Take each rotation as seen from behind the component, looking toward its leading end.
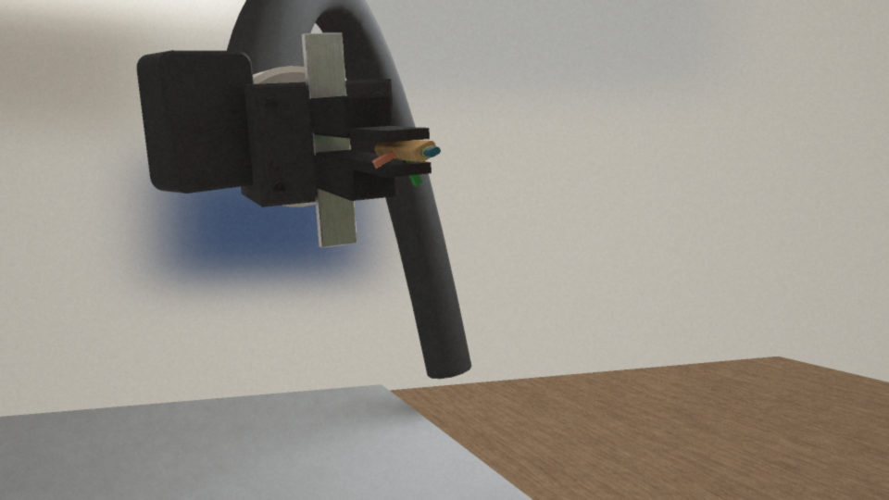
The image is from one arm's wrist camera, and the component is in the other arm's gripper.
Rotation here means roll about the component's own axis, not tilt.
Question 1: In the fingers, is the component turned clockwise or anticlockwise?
Clockwise
